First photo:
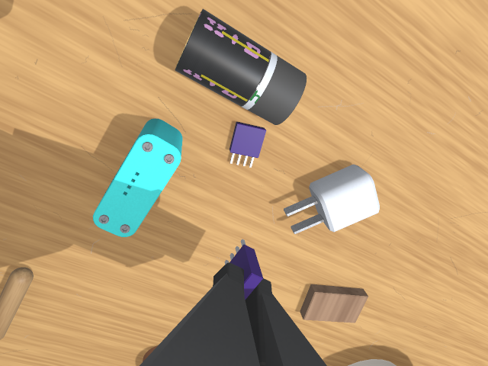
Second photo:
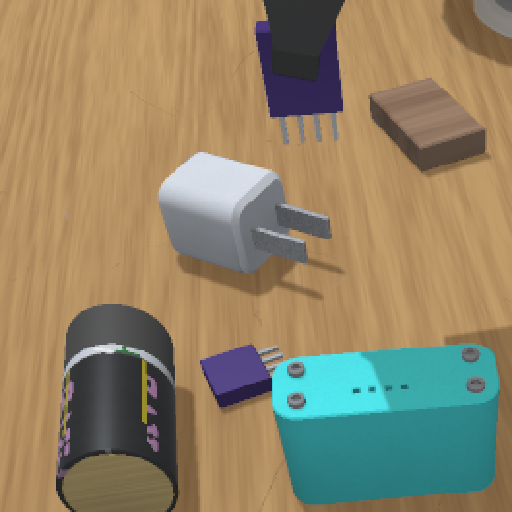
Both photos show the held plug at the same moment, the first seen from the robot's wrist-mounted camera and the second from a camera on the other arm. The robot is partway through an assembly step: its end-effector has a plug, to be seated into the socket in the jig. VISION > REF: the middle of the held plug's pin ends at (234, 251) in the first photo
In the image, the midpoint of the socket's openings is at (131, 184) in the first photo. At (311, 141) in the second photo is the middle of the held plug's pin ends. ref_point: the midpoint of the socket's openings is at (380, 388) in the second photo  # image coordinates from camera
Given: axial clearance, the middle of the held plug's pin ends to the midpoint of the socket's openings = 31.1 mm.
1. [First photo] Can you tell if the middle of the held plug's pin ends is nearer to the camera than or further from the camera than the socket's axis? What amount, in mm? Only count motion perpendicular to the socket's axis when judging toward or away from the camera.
10 mm further

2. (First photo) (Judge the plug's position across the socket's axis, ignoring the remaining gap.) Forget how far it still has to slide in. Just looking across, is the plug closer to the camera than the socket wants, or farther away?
farther away

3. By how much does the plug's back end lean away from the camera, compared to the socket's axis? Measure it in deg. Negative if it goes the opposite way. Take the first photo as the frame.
0
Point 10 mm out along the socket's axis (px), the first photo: (126, 194)
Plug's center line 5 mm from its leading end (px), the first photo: (236, 259)
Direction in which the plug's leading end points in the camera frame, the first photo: [-0.16, -0.41, 0.90]
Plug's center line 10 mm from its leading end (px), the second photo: (304, 89)
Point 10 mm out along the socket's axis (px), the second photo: (377, 350)
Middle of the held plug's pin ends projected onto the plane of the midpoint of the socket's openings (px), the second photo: (329, 273)
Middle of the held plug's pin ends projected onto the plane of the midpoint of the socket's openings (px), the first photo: (226, 209)

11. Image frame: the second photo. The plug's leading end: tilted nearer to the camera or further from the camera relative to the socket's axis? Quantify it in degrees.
0°

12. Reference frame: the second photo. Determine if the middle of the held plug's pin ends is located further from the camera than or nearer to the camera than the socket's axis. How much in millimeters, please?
42 mm further
